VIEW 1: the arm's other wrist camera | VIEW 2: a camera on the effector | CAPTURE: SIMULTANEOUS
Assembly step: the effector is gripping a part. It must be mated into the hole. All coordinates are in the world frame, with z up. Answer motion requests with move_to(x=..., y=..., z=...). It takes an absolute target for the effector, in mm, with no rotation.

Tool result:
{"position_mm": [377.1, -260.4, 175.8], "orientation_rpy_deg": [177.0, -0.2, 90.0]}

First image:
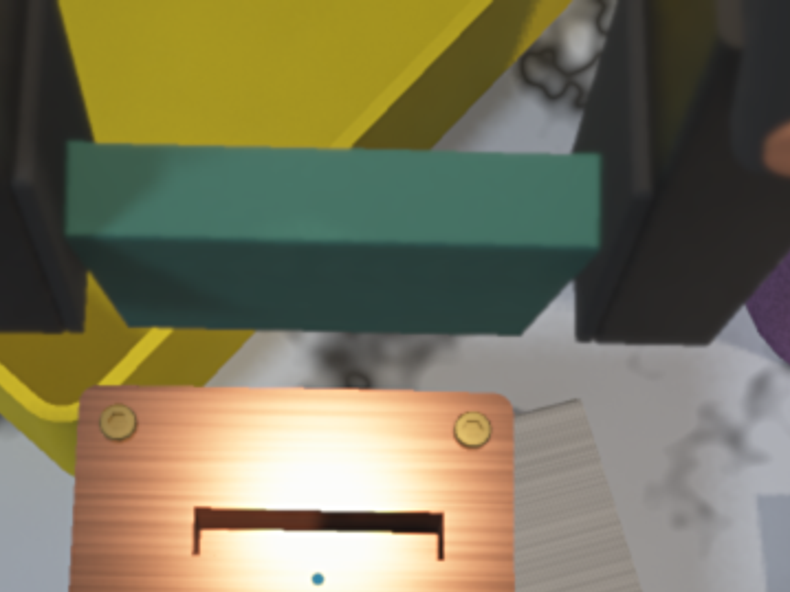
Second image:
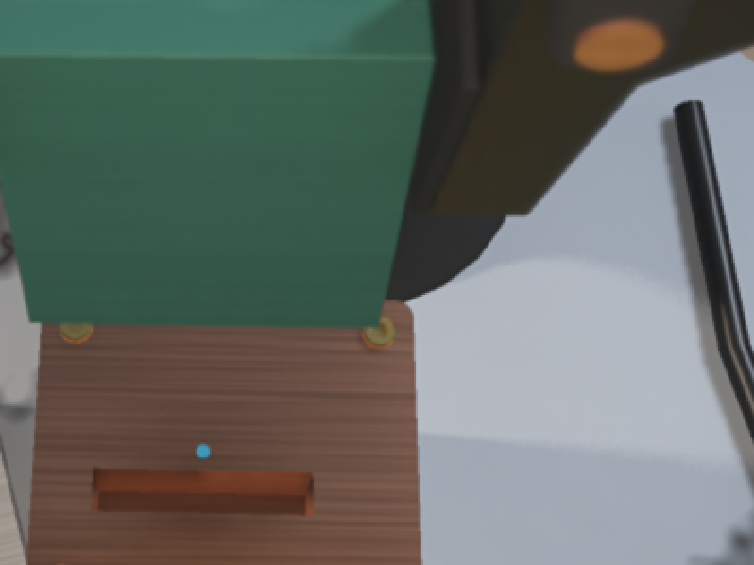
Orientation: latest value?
[177.0, -0.2, 90.0]
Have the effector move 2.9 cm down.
move_to(x=377.1, y=-260.4, z=146.8)
